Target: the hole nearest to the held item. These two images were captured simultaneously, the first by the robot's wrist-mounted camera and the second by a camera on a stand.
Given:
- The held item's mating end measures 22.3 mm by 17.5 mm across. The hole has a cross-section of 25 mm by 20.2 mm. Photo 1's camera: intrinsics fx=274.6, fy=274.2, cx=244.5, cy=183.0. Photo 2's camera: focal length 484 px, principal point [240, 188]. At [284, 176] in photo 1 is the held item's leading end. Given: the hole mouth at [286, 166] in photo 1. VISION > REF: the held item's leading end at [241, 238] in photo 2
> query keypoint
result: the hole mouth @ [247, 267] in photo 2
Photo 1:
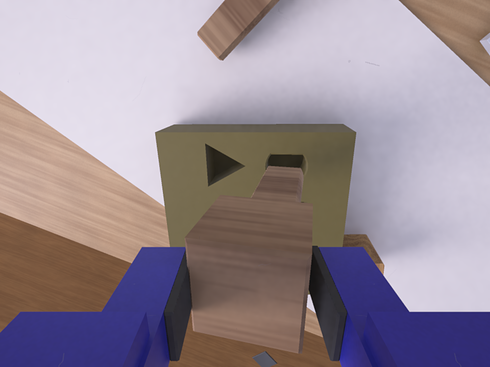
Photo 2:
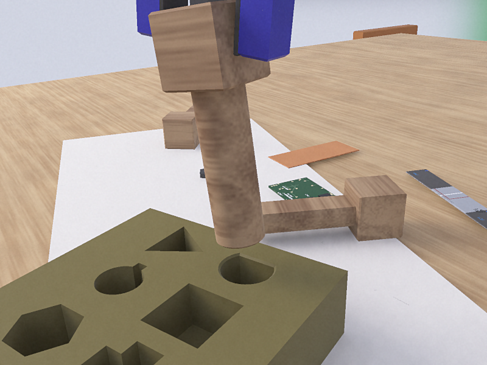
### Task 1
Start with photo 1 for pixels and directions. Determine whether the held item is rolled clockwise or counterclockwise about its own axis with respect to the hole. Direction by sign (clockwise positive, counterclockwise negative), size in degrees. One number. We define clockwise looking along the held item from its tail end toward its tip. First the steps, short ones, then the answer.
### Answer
Across its tip, its midline runs from [267, 175] to [301, 178]
Matched to the hole, that would run from [267, 175] to [301, 177]
So it's rolled about 1° clockwise
Final answer: 1
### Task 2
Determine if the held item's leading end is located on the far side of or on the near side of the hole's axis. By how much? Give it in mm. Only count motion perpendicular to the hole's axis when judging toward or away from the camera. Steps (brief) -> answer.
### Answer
Photo 1: tip at [284, 176], hole at [286, 166]
Photo 2: tip at [241, 238], hole at [247, 267]
Let g be the gap along the axis, d the offset away from photo 1's camera, and s the offset to the right in photo 1
s ≈ -1.9 mm
In photo 1 it looks 5.7 mm out along the axis: 0.29 g + 0.96 d + 0.02 s = 5.7
In photo 2 it looks 13.0 mm out along the axis: 0.84 g - 0.48 d - 0.26 s = 13.0
Solving: g = 15.6 mm, d = 1.3 mm
Final answer: 1.3 mm to the far side
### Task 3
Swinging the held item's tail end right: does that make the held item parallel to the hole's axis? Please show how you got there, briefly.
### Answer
Tip at [284, 176]
50 mm back along its center line: [271, 214]
If it were straight, that would be at [286, 215]
The difference has a component of 14.9 px left
At about 2.41 px/mm, that's 14.9 / 2.41 = 6.2 mm
Its tail end leans asin(6.2 / 50) = 7° that way, so its tip points right
Final answer: yes
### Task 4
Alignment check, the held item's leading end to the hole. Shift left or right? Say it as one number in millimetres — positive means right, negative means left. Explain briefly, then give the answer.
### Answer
Tip at [284, 176], hole at [286, 166]
Gap along the axis ≈ 15.7 mm
Pushed straight in, it lands at [283, 168]
Its miss has a component of 3.1 px left
Scale that way ≈ 1.59 px/mm
Offset = 3.1 / 1.59 = 1.9 mm
Final answer: 1.9
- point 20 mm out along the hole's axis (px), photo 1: [287, 176]
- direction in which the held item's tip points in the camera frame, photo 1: [0.23, -0.34, 0.91]
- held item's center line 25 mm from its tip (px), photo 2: [233, 186]
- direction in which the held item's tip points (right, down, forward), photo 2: [0.14, 0.93, 0.33]
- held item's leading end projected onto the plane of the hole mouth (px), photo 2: [242, 267]
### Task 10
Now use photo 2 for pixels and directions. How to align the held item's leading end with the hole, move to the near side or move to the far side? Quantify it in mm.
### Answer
0.2 mm to the far side
